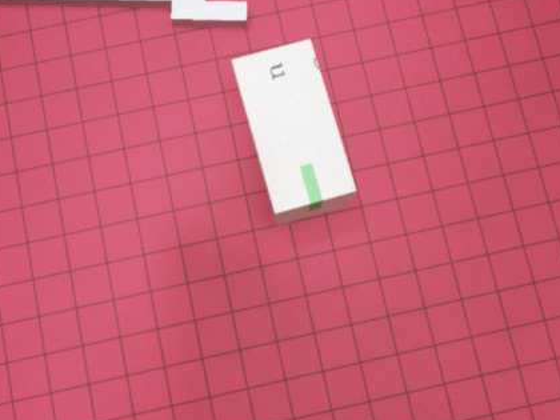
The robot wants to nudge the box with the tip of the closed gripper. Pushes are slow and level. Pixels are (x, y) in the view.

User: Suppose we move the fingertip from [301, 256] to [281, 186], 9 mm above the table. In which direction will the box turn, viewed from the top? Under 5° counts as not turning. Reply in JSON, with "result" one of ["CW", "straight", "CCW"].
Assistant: {"result": "CW"}

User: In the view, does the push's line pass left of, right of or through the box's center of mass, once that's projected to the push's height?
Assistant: Left of it

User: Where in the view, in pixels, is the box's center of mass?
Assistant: [292, 136]
